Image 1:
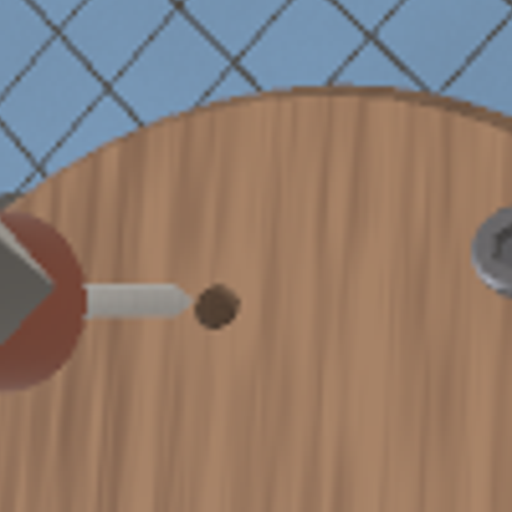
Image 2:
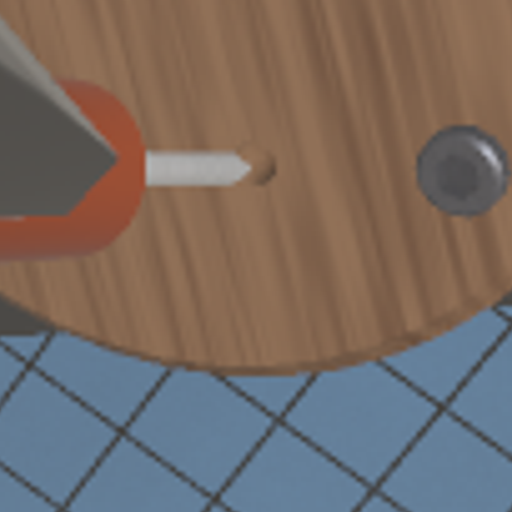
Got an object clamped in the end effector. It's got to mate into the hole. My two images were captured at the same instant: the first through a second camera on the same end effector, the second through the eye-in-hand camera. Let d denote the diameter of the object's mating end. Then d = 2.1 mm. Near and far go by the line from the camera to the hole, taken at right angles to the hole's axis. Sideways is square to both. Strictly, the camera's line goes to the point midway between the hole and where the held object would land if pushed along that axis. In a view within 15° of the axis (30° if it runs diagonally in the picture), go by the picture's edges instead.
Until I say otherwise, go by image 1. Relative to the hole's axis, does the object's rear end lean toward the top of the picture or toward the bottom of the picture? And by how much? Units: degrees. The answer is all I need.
16.4 degrees down
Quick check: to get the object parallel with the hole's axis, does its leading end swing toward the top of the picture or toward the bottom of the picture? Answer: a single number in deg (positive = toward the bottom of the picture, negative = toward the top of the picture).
+16.4
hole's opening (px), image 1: [217, 306]
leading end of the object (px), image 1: [190, 300]
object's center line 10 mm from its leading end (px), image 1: [123, 301]
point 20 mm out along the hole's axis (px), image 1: [89, 192]
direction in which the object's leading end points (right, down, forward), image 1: [0.54, 0.00, 0.84]
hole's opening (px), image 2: [254, 163]
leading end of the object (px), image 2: [249, 168]
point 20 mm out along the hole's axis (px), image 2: [127, 275]
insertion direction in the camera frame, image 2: [0.51, -0.36, 0.78]
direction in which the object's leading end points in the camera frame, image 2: [0.54, 0.00, 0.84]
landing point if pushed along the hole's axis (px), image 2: [263, 155]
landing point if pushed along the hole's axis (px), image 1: [205, 313]
